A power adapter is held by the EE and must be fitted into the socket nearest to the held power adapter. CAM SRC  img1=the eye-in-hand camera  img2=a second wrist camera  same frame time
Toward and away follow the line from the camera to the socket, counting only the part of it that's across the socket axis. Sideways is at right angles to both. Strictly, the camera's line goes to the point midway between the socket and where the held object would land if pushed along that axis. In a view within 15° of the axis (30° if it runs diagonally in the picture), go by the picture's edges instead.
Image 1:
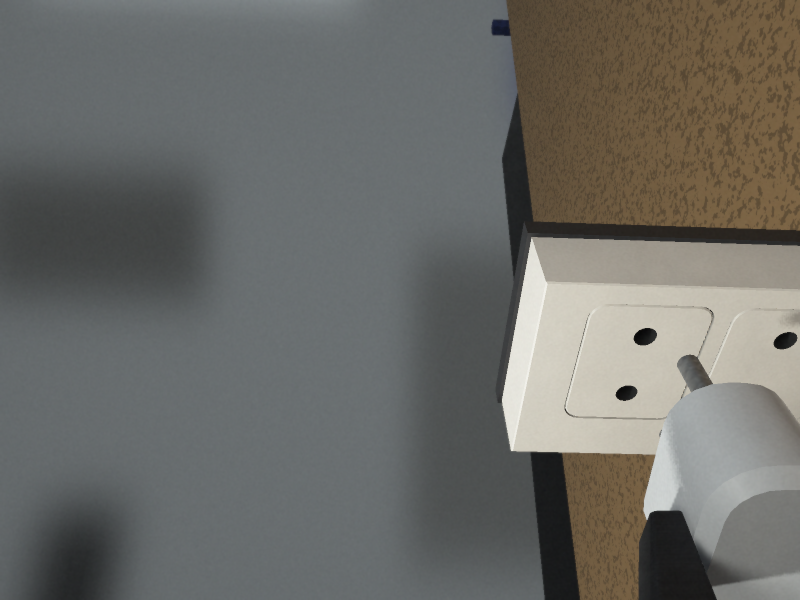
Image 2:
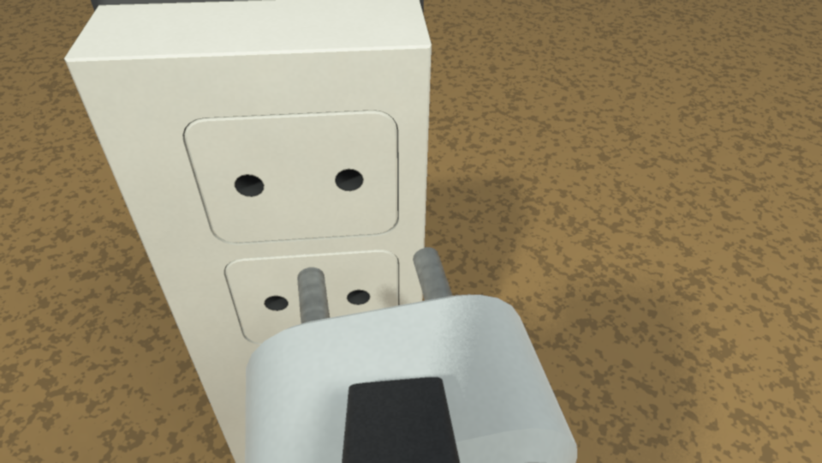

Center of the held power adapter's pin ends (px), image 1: [677, 398]
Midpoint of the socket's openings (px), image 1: [635, 365]
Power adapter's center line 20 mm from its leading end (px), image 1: [711, 466]
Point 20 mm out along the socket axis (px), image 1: [661, 424]
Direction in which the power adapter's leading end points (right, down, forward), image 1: [0.04, -0.51, 0.86]
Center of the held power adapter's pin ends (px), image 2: [368, 264]
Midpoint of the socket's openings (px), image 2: [299, 182]
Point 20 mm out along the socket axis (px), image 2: [296, 257]
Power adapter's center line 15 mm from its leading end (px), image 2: [383, 335]
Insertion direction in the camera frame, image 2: [-0.11, -0.69, 0.71]
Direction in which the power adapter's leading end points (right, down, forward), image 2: [-0.20, -0.65, 0.73]
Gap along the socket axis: 24 mm
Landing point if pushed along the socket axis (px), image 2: [362, 175]
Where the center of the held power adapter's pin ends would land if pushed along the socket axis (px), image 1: [643, 328]
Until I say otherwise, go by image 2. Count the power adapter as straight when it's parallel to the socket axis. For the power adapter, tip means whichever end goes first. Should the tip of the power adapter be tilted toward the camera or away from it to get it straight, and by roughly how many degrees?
Toward the camera, 3°
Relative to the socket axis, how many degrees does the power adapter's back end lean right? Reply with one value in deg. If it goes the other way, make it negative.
5
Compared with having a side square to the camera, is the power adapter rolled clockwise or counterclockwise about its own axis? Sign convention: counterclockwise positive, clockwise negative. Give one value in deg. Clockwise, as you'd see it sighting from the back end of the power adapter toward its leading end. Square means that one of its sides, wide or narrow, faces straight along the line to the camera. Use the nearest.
-3
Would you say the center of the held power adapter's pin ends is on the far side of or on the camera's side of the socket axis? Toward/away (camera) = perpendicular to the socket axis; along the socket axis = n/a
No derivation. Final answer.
Camera's side
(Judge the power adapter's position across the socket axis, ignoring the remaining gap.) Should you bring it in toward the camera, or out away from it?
Out away from it
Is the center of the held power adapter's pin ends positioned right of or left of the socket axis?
Right
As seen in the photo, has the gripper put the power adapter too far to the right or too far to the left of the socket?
It has put it too far to the right.
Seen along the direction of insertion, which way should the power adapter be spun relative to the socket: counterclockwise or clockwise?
It should be spun clockwise.
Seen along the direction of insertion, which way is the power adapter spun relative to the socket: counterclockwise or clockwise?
It's spun counterclockwise.
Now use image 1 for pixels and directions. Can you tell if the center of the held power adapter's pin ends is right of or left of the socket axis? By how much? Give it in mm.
5 mm right
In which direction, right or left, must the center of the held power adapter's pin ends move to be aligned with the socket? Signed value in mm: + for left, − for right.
5
